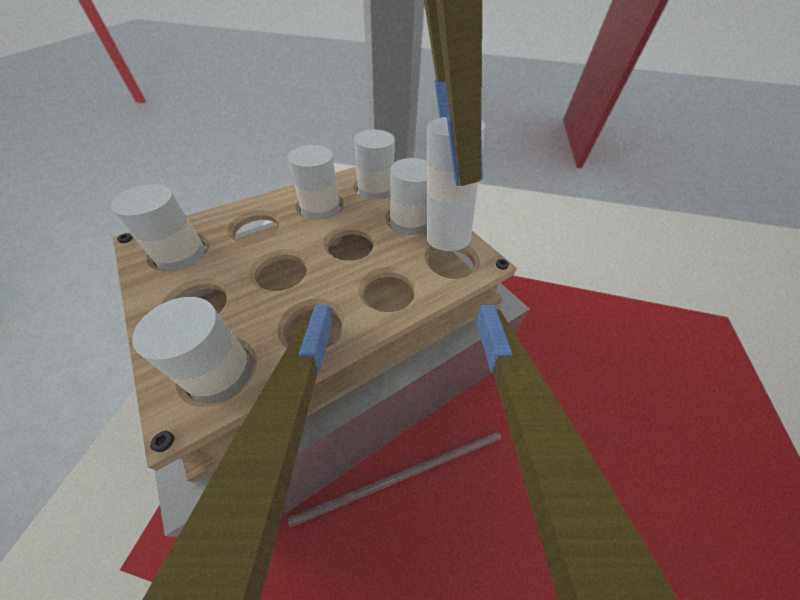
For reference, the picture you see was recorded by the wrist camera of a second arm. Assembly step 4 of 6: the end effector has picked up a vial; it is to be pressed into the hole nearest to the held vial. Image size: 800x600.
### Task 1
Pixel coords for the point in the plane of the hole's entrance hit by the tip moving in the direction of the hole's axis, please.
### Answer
(447, 245)
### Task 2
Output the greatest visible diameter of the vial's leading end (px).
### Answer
40 px
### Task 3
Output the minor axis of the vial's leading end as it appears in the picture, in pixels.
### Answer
23 px
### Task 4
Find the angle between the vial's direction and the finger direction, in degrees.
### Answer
13.3°
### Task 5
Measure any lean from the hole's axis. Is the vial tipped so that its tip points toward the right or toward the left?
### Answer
Its tip points toward the right.
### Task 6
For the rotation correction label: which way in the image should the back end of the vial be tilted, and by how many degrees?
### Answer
Right, 6.4°
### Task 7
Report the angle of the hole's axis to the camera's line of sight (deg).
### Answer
47.2°
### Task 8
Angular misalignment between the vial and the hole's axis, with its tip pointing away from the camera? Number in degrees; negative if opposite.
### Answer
-3.3
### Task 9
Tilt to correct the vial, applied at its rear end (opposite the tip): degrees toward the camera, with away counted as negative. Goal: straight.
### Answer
3.3°
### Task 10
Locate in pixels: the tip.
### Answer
(448, 239)
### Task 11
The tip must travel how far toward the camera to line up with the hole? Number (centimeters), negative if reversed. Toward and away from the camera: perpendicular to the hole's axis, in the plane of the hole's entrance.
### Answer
0.91
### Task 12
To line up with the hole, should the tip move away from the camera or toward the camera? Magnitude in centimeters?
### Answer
toward, 0.91 cm
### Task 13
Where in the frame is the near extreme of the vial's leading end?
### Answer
(445, 251)
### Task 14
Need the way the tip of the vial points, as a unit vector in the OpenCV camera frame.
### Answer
[0.06, 0.68, 0.73]
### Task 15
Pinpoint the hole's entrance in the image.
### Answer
(452, 258)
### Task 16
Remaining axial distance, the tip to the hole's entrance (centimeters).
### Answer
0.49 cm
